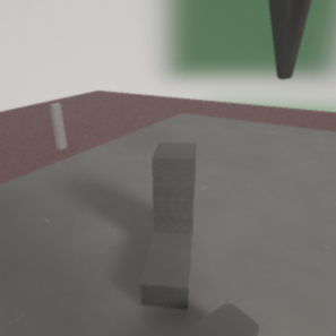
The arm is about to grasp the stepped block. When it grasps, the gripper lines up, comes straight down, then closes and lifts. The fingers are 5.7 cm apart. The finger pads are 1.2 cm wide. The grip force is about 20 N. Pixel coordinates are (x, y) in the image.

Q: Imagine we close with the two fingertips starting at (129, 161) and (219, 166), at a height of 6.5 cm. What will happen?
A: It's held firmly, and lifts cleanly.
